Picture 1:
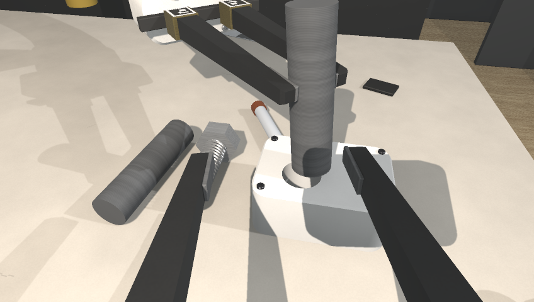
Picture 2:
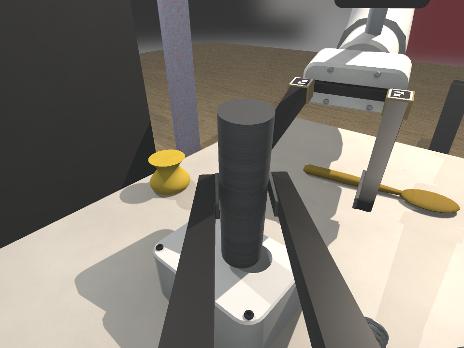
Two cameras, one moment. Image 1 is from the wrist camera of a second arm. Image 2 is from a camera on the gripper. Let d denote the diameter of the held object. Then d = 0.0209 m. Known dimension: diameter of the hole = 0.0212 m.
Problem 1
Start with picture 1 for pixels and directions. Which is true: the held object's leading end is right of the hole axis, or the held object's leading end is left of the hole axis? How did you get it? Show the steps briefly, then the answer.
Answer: Lower end at (311, 165), hole at (301, 174)
Gap along the axis ≈ 4.2 mm
Pushed straight in, it lands at (310, 170)
Its miss has a component of 8.4 px right
Scale that way ≈ 1.87 px/mm
Offset = 8.4 / 1.87 = 4.5 mm
=> right
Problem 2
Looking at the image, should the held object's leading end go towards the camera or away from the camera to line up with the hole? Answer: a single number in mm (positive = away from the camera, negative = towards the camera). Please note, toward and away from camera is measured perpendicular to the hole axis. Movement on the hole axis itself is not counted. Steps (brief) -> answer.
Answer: Picture 1: lower end at (311, 165), hole at (301, 174)
Picture 2: lower end at (241, 251), hole at (252, 257)
Let g be the gap along the axis, d the offset away from picture 1's camera, and s the offset to the right in picture 1
s ≈ 4.5 mm
In picture 1 it looks 5.4 mm out along the axis: 0.73 g + 0.69 d - 0.01 s = 5.4
In picture 2 it looks 2.8 mm out along the axis: 0.69 g - 0.58 d + 0.43 s = 2.8
Solving: g = 4.2 mm, d = 3.5 mm
=> -3.5
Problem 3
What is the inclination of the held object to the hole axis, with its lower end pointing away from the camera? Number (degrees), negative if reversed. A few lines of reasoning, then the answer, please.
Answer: If it were straight, the held object would be seen about 49° from end-on
It's seen about 53° from end-on
Its top leans 53 - 49 = 4° away from the camera, so its lower end points towards the camera
=> -4
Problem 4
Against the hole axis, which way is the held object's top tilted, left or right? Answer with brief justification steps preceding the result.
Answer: Lower end at (311, 165)
50 mm back along its center line: (311, 75)
If it were straight, that would be at (322, 79)
The difference has a component of 11.1 px left
At about 2.29 px/mm, that's 11.1 / 2.29 = 4.8 mm
Its top leans asin(4.8 / 50) = 6° that way, so its lower end points right
=> left
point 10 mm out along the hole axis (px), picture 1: (303, 160)
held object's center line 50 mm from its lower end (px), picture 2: (243, 176)
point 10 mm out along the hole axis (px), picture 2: (252, 243)
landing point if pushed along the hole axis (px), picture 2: (241, 257)
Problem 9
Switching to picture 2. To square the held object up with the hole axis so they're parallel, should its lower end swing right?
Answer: yes
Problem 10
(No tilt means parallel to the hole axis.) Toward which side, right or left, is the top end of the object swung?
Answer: right
